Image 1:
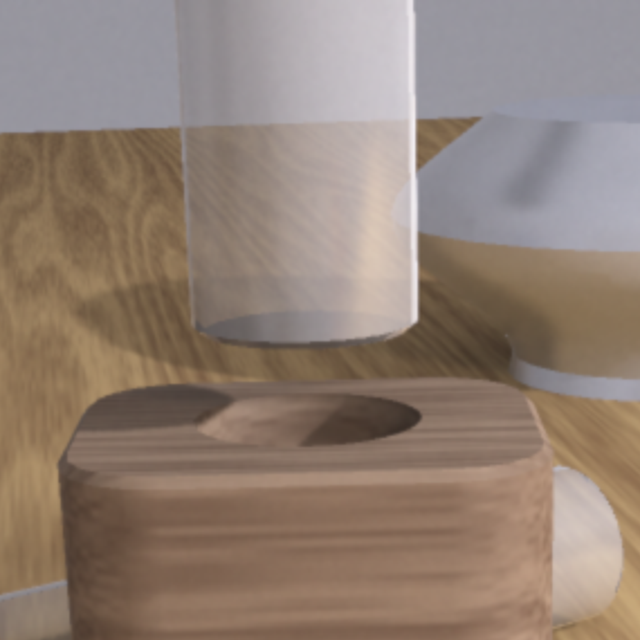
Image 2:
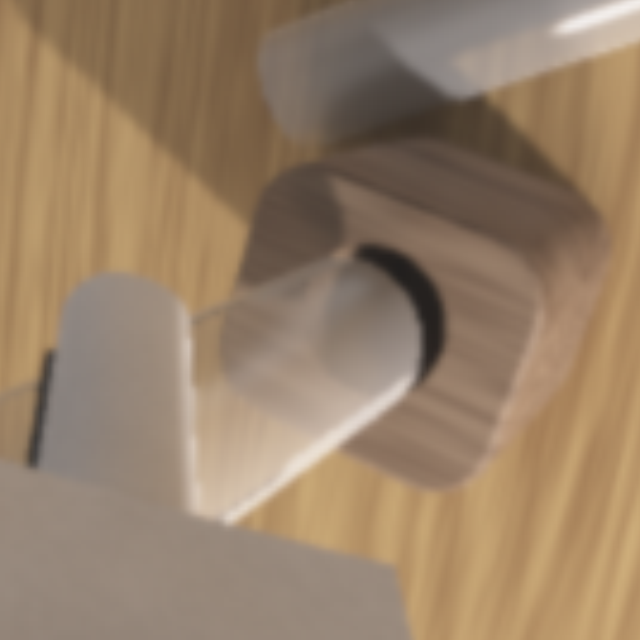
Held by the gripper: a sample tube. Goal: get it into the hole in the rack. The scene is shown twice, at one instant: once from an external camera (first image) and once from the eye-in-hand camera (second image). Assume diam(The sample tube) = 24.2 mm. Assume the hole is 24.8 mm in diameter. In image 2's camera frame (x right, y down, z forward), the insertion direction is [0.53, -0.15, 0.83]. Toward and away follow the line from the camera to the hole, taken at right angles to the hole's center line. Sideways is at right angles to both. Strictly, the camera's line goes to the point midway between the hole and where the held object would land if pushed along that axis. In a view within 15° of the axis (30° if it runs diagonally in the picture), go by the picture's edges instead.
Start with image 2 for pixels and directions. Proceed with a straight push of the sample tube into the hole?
Yes. It's lined up and straight, so slide it straight in.
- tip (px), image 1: (304, 329)
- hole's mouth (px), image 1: (308, 418)
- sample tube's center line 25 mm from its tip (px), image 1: (296, 86)
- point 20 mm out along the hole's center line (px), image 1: (301, 232)
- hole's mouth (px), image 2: (373, 321)
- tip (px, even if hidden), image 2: (348, 335)
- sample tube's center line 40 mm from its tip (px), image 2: (213, 411)
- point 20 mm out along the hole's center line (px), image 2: (319, 352)
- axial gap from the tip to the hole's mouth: 10 mm
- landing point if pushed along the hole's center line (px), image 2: (373, 321)
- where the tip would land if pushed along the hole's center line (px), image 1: (308, 418)
